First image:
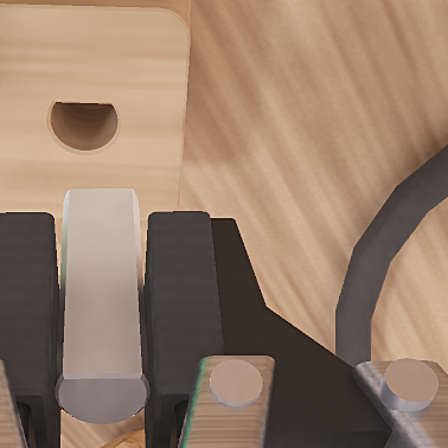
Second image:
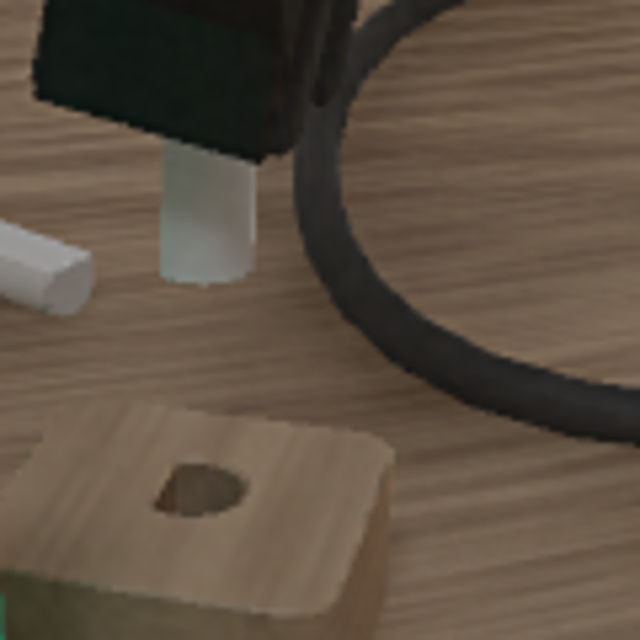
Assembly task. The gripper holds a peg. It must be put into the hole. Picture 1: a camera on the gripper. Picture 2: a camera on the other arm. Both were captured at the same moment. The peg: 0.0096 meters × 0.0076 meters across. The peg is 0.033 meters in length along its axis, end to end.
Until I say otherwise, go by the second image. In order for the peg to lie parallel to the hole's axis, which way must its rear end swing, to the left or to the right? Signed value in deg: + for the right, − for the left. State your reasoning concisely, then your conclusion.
Tip at (201, 269)
10 mm back along its center line: (203, 165)
If it were straight, that would be at (201, 167)
The difference has a component of 2.0 px to the right
At about 11.13 px/mm, that's 2.0 / 11.13 = 0.2 mm
Its rear end leans asin(0.2 / 10) = 1° that way, so its tip points to the left
=> -1
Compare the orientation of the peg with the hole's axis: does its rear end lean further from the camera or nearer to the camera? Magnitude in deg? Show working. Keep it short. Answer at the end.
Tip at (201, 269)
10 mm back along its center line: (203, 165)
If it were straight, that would be at (201, 167)
The difference has a component of 3.2 px further from the camera
At about 4.22 px/mm, that's 3.2 / 4.22 = 0.8 mm
Its rear end leans asin(0.8 / 10) = 5° that way, so its tip points nearer to the camera
=> 5° further
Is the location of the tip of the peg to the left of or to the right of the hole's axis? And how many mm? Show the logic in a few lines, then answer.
Tip at (201, 269), hole at (192, 486)
Gap along the axis ≈ 20.8 mm
Pushed straight in, it lands at (202, 464)
Its miss has a component of 9.5 px to the right
Scale that way ≈ 10.52 px/mm
Offset = 9.5 / 10.52 = 0.9 mm
=> 0.9 mm right
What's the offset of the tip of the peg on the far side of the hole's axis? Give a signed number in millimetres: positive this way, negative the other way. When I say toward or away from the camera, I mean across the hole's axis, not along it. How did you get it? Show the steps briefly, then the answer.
The second image: tip at (201, 269), hole at (192, 486)
The first image: tip at (101, 205), hole at (83, 122)
Let g be the gap along the axis, d the offset away from the second image's camera, and s the offset to the right in the second image
s ≈ 0.9 mm
In the second image it looks 19.8 mm out along the axis: 0.86 g + 0.52 d = 19.8
In the first image it looks 4.0 mm across the axis (right is positive): 0.9 d + 0.43 s = 4.0
Solving: g = 20.6 mm, d = 4.0 mm
=> 4.0
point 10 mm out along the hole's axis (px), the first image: (77, 159)
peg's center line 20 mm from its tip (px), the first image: (101, 308)
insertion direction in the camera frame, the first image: [0.07, -0.69, 0.72]
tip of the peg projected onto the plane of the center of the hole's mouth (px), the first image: (111, 122)
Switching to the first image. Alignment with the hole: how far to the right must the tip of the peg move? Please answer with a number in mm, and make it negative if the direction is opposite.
-4.0
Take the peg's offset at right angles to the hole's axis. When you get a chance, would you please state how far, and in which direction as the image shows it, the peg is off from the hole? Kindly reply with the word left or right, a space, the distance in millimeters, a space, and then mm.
right 4.0 mm
